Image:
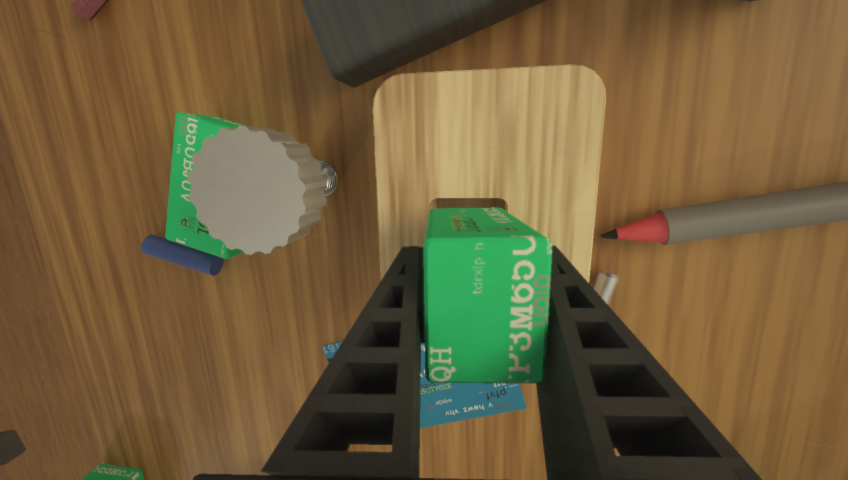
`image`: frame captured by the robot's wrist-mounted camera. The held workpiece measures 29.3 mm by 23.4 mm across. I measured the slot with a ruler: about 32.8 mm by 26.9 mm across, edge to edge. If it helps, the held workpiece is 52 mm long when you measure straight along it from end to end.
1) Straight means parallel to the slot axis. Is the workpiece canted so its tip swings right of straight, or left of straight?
Left

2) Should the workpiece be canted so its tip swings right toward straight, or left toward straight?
Right

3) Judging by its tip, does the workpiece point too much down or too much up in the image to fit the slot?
down

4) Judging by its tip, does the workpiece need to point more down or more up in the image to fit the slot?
up

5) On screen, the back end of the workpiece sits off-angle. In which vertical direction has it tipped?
Up
